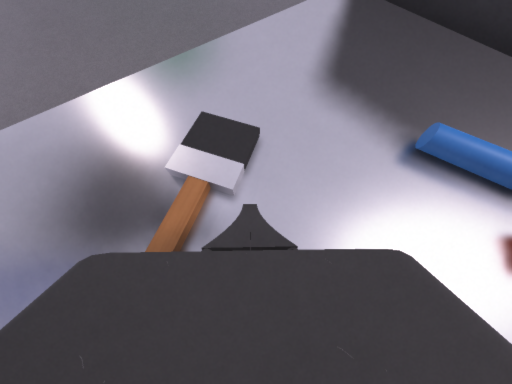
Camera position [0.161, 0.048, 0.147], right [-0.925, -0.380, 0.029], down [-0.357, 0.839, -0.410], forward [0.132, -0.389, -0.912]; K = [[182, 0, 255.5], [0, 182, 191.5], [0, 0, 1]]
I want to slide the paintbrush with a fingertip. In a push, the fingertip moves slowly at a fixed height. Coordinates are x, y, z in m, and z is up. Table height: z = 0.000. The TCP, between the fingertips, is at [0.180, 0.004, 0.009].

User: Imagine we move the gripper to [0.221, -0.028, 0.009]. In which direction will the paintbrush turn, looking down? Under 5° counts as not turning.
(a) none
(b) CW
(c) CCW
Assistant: c

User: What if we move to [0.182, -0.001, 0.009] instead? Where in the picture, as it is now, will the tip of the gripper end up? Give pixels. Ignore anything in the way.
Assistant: [250, 201]
